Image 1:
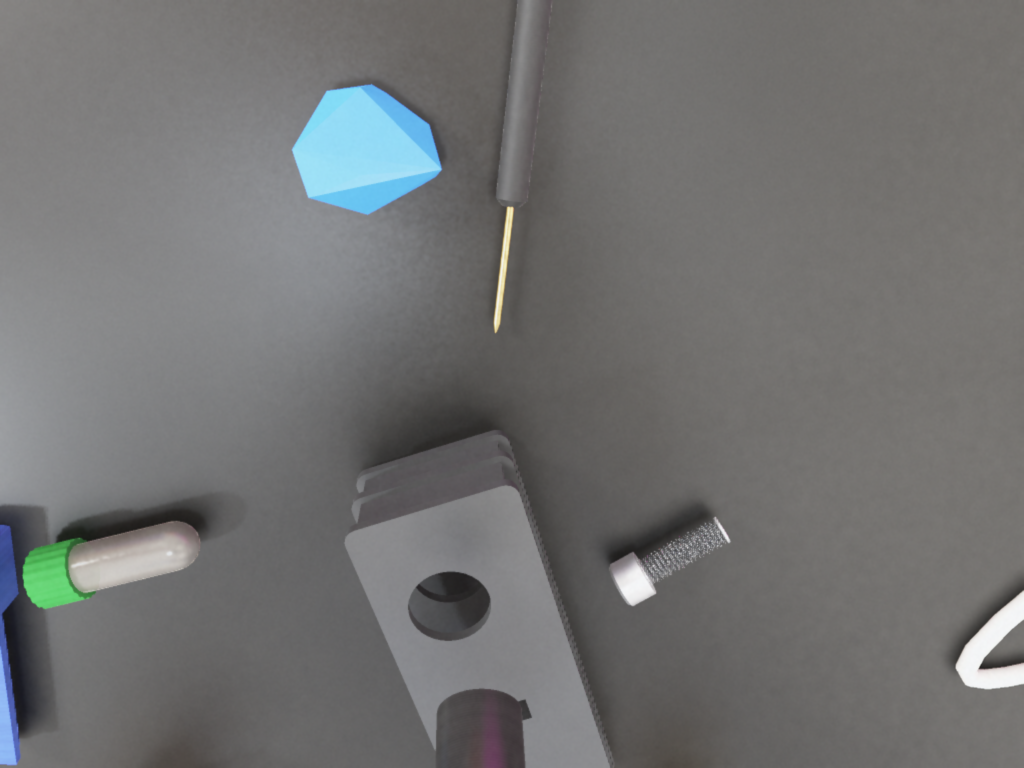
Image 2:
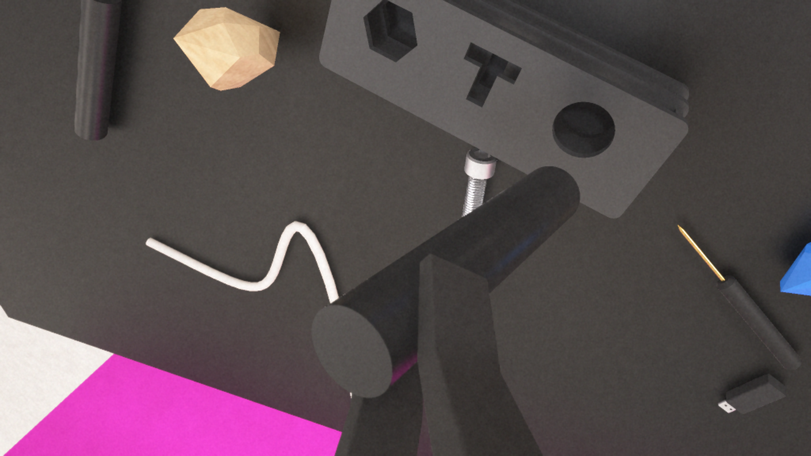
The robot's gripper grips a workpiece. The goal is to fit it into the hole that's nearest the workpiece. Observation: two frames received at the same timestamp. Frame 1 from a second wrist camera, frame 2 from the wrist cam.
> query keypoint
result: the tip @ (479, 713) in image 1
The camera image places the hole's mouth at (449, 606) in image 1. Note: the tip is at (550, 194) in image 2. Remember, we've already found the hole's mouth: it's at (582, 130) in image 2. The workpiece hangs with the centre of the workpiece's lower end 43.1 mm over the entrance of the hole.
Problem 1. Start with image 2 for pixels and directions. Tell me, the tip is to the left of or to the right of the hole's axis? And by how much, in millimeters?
2.9 mm left
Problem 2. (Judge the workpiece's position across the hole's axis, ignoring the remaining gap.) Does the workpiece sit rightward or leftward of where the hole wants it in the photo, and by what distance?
Leftward, 2.9 mm
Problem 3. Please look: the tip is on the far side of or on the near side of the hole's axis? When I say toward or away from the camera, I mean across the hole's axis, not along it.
Far side
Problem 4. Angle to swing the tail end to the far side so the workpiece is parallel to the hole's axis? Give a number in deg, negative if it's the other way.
9
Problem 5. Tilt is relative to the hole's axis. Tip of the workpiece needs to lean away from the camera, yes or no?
No
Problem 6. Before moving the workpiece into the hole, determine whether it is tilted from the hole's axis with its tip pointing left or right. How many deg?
13° right
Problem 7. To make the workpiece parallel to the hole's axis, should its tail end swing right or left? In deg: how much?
13° right
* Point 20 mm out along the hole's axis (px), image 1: (450, 652)
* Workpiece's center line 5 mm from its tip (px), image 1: (479, 732)
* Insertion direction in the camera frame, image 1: [-0.08, -0.36, 0.93]
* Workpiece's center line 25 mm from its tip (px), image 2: (522, 217)
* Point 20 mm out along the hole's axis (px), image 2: (574, 153)
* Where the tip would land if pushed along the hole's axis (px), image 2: (571, 141)
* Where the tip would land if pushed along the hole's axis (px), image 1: (472, 605)
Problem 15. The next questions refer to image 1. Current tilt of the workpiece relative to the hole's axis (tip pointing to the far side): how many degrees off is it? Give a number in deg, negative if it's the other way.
-16
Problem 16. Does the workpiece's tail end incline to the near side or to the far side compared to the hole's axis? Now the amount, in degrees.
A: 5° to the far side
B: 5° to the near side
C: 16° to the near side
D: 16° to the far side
D
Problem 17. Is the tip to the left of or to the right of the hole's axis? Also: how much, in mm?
6.6 mm right
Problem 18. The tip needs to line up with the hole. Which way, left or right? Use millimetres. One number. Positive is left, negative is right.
6.6
